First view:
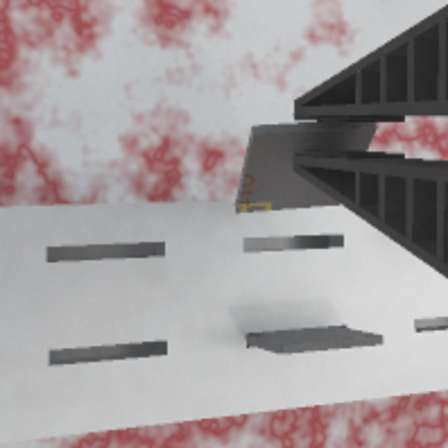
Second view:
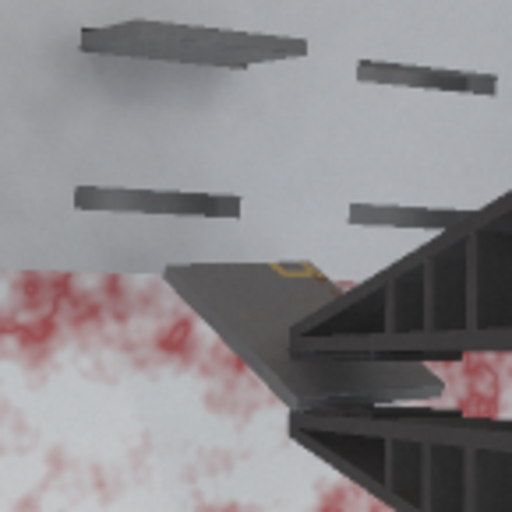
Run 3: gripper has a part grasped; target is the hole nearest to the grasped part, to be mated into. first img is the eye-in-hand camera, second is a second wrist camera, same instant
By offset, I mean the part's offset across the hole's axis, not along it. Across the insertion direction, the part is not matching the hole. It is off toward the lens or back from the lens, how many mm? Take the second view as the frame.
Back from the lens, 7 mm.
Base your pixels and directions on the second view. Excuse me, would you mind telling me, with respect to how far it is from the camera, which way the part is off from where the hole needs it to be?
Too far from the camera
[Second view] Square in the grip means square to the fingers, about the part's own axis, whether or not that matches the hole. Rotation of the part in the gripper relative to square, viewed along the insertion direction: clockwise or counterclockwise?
Counterclockwise
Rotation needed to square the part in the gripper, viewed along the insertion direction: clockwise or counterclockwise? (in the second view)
Clockwise
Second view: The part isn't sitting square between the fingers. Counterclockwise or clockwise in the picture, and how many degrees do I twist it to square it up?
Clockwise, 4°
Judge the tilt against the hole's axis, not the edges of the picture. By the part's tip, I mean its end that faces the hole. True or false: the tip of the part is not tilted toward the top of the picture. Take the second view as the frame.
False
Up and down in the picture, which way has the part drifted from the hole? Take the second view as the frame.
Down
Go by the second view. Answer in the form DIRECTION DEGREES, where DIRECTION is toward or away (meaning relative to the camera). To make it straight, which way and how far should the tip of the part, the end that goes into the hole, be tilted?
away 12
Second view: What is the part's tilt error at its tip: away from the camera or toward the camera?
The tip is off by 12° toward the camera.
